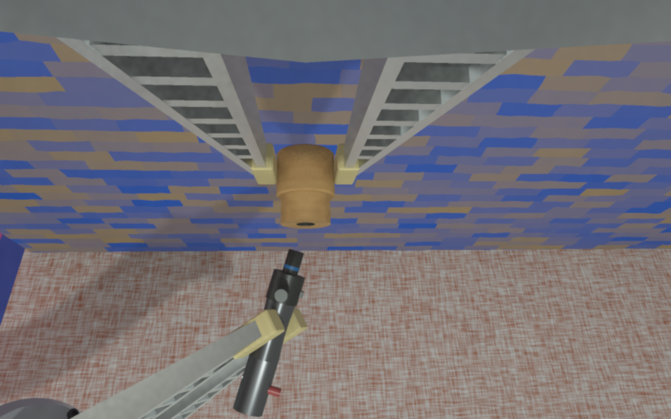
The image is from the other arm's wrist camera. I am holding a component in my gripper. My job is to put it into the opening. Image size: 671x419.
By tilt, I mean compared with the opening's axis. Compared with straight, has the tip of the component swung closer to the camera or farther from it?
closer

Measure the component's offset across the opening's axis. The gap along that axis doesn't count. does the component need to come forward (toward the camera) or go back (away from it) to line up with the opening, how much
forward, 9.3 mm

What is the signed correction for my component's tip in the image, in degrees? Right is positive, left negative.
-17.0°

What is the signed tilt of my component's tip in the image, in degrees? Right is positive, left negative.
17.0°

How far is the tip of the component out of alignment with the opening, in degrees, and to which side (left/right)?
17.0 degrees, right

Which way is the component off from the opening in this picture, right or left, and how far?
Left, 3.0 mm
